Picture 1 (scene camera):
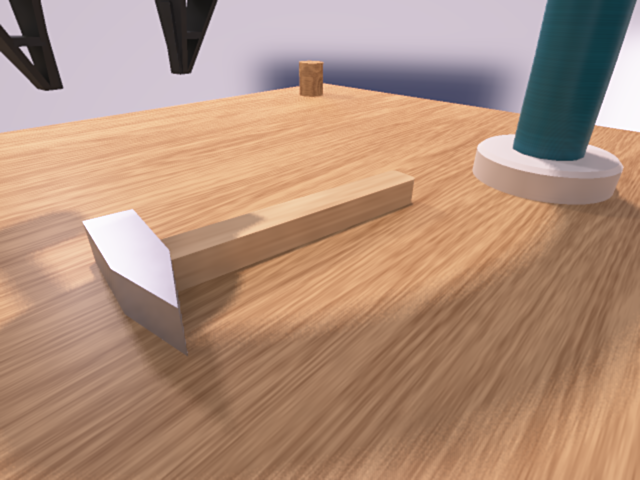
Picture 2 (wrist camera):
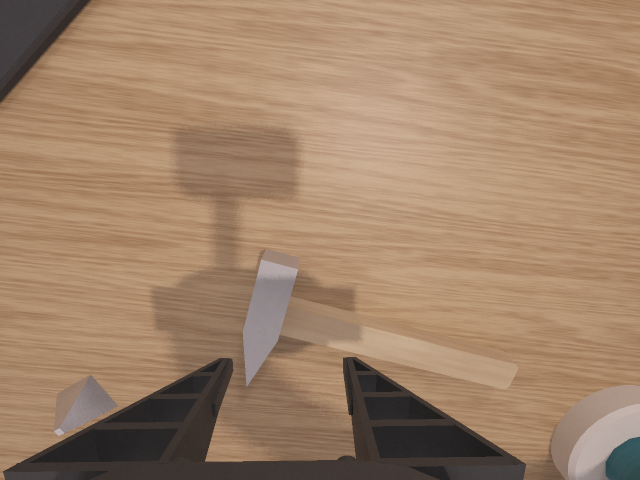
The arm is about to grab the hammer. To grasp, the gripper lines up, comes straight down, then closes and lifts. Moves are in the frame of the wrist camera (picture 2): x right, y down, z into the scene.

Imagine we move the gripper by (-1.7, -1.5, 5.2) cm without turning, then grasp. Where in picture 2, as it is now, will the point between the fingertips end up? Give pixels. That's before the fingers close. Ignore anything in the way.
(266, 302)

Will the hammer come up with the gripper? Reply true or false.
false
